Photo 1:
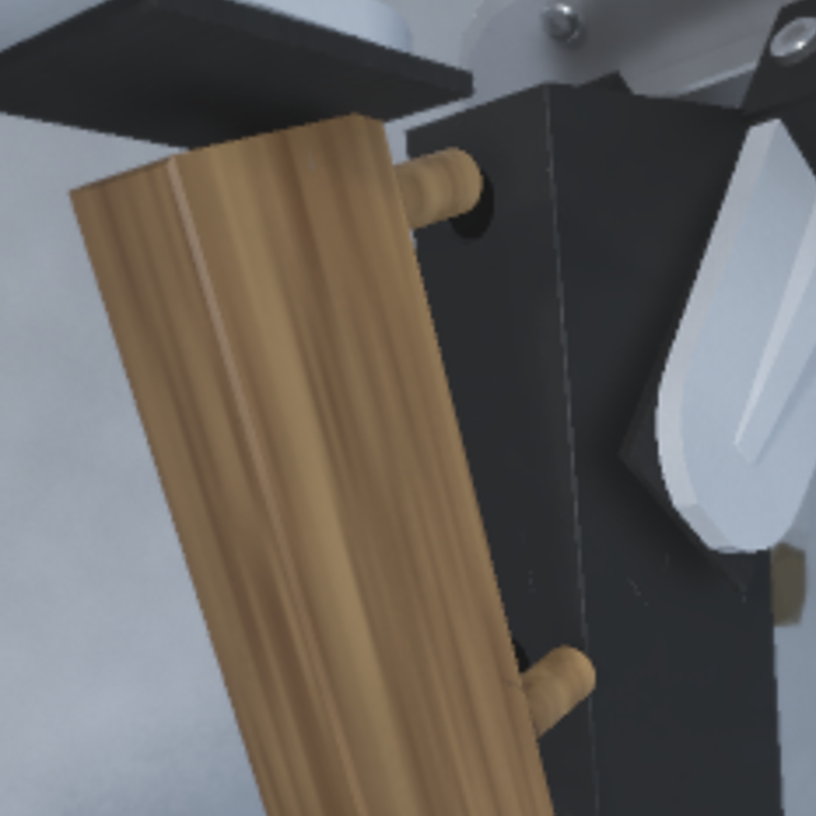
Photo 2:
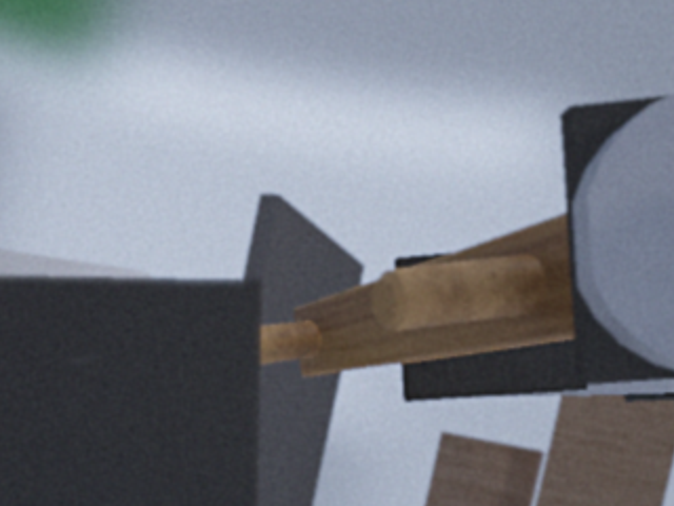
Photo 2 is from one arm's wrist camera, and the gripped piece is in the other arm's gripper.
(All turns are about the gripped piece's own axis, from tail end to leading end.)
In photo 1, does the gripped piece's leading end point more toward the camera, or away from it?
Away
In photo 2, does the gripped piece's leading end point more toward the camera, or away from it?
Toward
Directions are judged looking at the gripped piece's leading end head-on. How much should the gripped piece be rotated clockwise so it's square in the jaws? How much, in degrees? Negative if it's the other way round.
-2
